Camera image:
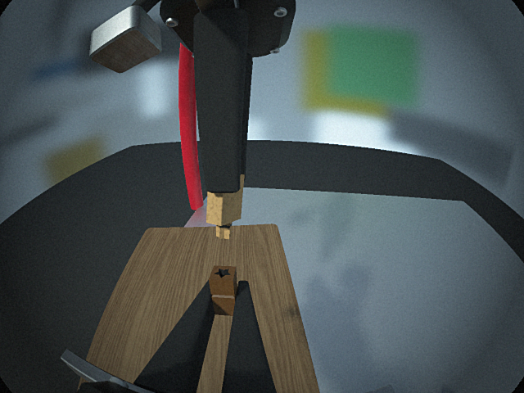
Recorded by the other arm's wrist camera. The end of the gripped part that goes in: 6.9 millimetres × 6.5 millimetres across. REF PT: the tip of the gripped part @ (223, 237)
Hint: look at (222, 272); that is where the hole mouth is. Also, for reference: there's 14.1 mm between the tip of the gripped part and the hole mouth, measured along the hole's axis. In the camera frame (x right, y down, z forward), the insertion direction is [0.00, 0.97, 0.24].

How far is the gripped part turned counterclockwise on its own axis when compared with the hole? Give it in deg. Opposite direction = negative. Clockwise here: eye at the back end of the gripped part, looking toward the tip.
-21

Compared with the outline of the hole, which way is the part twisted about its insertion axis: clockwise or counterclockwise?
It's twisted clockwise.

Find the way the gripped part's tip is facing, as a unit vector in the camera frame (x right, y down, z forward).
[-0.09, 0.99, 0.11]

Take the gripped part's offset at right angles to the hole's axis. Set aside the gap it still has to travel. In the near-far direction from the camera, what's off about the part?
It's too far from the camera.

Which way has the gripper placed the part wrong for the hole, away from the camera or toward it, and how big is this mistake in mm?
Away from the camera, 7 mm.

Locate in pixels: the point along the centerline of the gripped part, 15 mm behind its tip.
(225, 203)

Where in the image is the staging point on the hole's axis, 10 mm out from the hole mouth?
(220, 253)

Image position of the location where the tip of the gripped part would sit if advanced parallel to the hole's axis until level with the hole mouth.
(226, 263)

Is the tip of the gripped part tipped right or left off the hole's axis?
left

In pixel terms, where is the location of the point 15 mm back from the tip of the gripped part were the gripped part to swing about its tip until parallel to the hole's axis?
(221, 204)

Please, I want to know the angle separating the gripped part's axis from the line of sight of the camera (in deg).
71°

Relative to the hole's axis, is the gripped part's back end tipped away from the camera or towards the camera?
away

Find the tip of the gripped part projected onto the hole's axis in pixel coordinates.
(219, 244)
